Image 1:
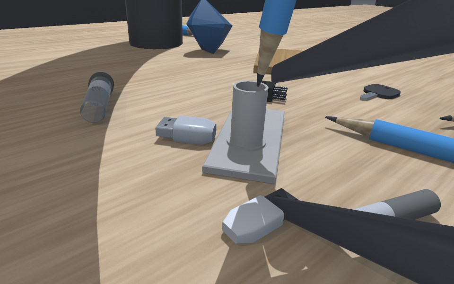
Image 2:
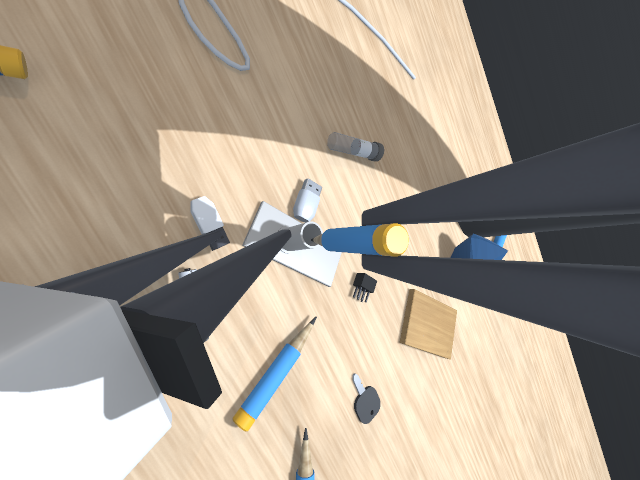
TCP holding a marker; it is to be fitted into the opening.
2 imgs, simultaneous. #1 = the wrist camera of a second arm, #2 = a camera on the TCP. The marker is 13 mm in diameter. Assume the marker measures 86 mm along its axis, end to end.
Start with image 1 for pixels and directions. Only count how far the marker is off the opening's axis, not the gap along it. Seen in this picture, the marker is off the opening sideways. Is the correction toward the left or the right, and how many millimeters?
Toward the left, 3.6 mm
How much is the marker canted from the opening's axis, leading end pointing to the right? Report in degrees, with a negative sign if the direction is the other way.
-9
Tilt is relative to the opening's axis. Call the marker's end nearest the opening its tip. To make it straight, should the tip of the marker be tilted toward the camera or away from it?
The tip should be tilted 8° toward the camera.
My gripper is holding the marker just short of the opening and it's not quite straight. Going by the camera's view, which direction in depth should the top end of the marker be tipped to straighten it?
Away from the camera
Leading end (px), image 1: (257, 85)
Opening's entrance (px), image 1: (250, 86)
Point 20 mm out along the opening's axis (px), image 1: (254, 46)
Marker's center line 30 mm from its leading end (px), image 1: (273, 27)
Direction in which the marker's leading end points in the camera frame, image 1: [-0.17, 0.78, 0.60]
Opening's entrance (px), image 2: (312, 234)
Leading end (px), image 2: (311, 239)
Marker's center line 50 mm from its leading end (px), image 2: (350, 239)
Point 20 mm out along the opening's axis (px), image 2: (330, 231)
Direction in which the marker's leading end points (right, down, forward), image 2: [-0.41, 0.00, 0.91]
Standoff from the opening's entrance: 0.3 mm
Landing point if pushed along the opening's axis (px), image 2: (311, 240)
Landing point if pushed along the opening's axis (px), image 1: (257, 86)
